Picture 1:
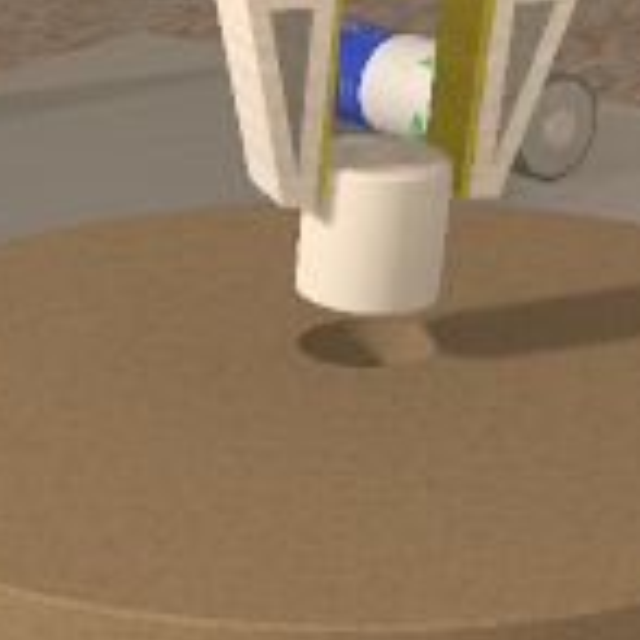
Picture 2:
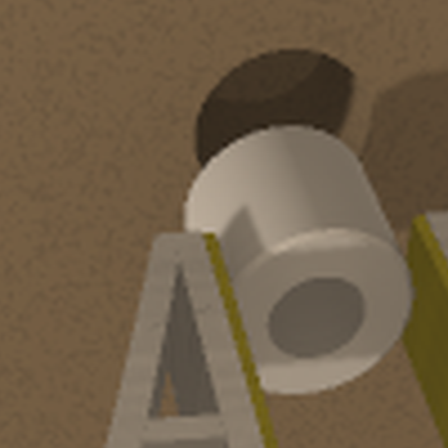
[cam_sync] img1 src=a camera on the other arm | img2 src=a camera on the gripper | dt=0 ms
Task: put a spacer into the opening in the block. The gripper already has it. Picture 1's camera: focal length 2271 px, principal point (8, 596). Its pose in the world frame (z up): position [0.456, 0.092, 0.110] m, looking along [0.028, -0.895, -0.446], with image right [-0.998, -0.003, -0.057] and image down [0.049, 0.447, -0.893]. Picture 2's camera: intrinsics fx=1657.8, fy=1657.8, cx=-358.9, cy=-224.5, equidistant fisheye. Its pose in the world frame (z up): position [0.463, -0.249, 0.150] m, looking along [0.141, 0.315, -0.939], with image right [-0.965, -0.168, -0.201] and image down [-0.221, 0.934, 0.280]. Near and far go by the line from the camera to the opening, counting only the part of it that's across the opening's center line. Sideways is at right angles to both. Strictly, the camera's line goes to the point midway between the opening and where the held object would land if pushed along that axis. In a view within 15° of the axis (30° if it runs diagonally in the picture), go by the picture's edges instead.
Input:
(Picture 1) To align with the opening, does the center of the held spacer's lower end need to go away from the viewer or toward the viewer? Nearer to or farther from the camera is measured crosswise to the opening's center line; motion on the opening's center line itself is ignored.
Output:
away
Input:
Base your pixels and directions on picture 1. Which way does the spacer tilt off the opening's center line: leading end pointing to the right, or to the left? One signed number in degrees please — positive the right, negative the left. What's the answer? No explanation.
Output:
-5
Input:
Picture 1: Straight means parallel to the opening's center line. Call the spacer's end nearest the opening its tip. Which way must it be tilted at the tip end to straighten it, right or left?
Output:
right
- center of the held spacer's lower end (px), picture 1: (366, 289)
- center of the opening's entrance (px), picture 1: (367, 342)
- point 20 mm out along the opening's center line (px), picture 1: (370, 190)
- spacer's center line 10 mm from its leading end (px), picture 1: (374, 212)
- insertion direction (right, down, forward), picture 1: [0.06, 0.89, 0.45]
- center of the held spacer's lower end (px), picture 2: (276, 207)
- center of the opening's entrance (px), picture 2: (284, 132)
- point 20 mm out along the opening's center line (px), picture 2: (317, 242)
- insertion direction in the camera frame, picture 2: [0.20, -0.28, 0.94]
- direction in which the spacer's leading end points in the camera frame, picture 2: [0.12, -0.32, 0.94]
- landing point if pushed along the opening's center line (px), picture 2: (264, 162)
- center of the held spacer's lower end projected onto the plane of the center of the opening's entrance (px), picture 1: (365, 352)
